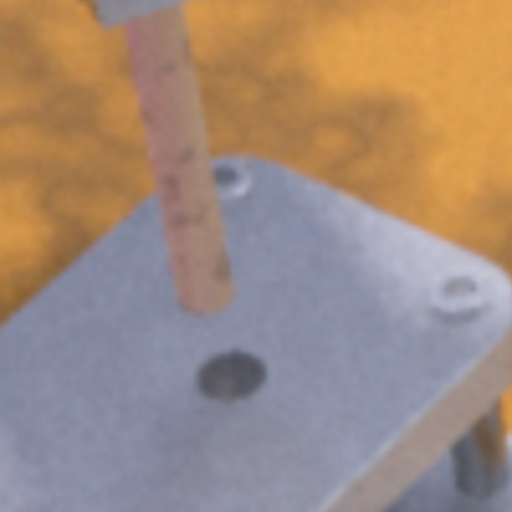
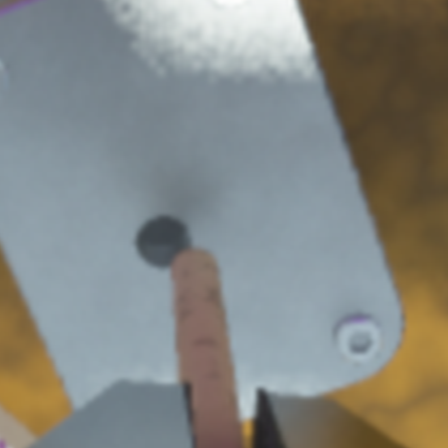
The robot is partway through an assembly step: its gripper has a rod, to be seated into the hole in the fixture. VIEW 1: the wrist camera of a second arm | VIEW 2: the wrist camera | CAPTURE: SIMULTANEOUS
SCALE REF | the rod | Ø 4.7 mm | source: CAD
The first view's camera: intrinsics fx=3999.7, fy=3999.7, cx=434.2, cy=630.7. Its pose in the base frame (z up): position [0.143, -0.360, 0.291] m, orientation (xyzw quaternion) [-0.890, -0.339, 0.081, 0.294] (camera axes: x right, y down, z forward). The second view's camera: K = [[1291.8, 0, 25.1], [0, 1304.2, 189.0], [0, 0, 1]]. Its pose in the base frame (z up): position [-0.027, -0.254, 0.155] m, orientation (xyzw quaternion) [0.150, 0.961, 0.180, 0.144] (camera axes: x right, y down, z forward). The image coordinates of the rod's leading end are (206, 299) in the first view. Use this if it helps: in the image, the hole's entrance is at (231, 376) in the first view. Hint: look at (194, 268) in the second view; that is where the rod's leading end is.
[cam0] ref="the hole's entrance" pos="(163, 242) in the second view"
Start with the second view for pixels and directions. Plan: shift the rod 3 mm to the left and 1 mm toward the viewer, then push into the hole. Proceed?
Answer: Not yet. Tilt the rod's rear end 2 deg to the right, pivoting on its tip. Then make that move, and guide it straight in.
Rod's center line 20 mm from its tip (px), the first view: (172, 117)
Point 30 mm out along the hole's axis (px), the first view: (178, 96)
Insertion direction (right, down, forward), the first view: [0.10, 0.67, 0.74]
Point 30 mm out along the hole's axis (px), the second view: (183, 377)
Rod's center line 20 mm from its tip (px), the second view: (204, 358)
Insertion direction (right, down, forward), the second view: [0.05, -0.33, 0.94]
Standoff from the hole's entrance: 6 mm
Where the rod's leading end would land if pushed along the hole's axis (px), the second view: (190, 244)
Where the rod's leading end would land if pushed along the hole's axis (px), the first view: (217, 356)

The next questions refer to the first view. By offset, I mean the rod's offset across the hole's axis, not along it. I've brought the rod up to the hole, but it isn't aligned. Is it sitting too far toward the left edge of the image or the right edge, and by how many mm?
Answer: The left edge, 1 mm

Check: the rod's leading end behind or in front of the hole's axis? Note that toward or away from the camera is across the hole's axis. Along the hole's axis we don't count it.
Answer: Behind

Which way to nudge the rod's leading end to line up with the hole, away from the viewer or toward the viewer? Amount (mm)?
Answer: Toward, 3 mm

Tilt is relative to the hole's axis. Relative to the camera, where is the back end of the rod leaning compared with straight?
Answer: Toward the camera
